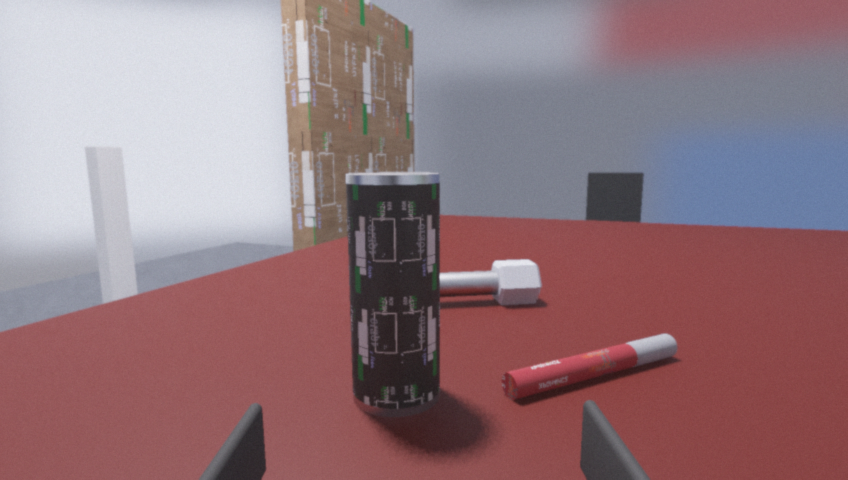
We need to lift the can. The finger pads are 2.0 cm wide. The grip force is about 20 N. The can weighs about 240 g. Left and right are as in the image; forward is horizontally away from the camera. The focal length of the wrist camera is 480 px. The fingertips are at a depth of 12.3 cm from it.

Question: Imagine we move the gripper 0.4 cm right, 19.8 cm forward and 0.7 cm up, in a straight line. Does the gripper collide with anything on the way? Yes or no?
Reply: Yes

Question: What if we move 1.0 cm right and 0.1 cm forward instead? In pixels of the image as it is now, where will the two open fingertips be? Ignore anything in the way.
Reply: (305, 434) and (618, 432)

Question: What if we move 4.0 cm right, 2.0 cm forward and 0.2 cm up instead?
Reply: (422, 393) and (695, 391)

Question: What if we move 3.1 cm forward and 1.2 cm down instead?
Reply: (298, 417) and (548, 415)

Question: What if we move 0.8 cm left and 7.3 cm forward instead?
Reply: (303, 335) and (502, 334)

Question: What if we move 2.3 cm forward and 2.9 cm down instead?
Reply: (294, 479) and (552, 477)

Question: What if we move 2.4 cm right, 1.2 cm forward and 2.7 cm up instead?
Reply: (363, 319) and (661, 317)
